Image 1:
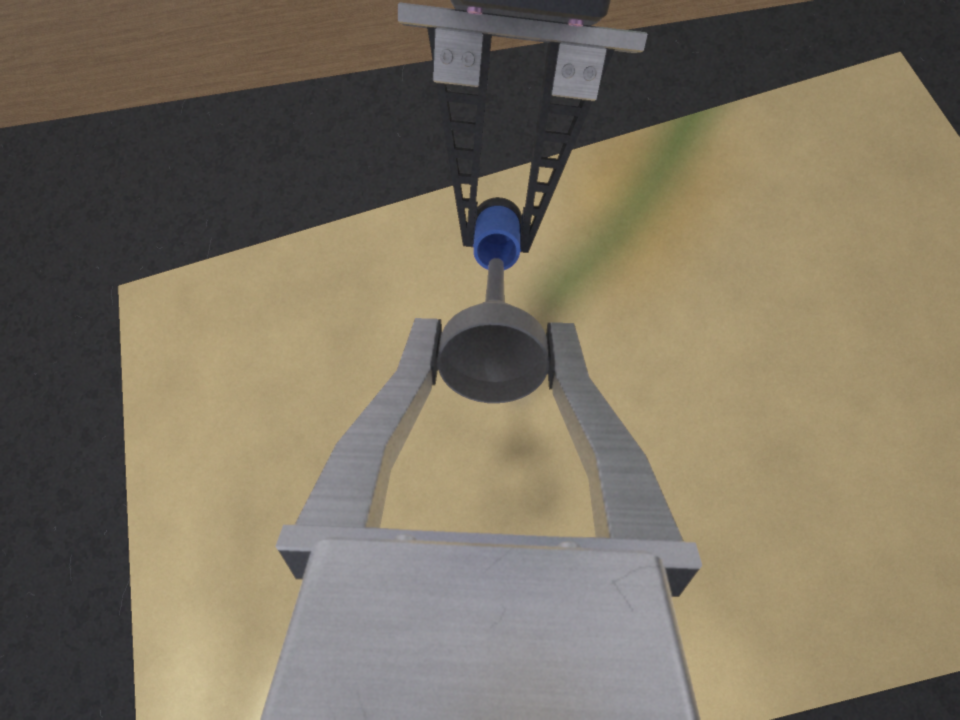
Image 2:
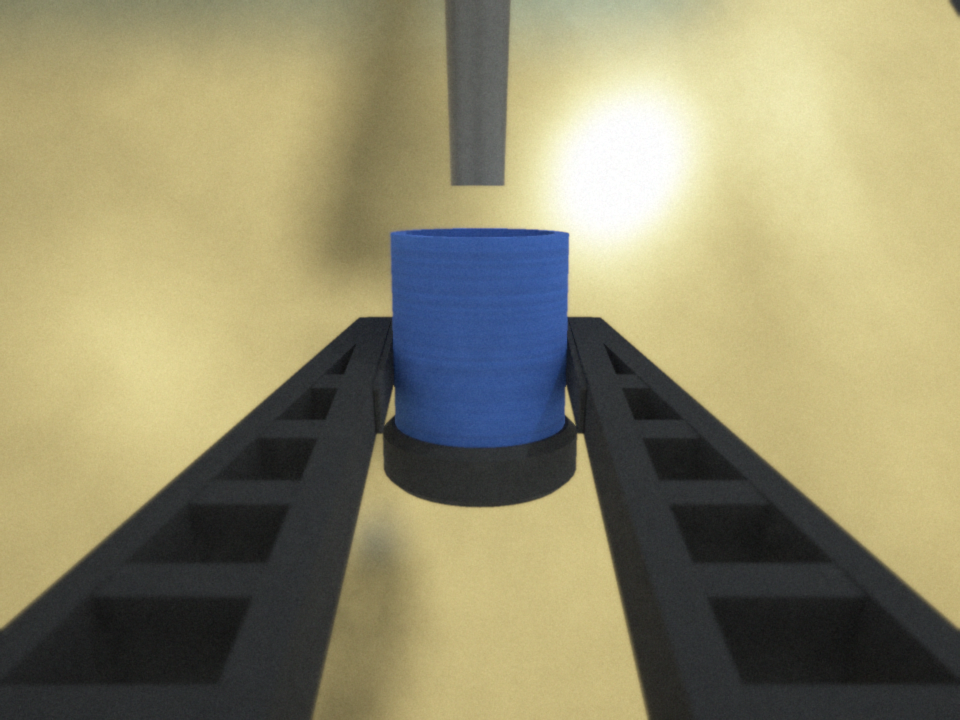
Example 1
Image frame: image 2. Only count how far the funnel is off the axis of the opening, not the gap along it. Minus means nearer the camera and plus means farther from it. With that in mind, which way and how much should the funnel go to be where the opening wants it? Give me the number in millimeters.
-3.4 mm
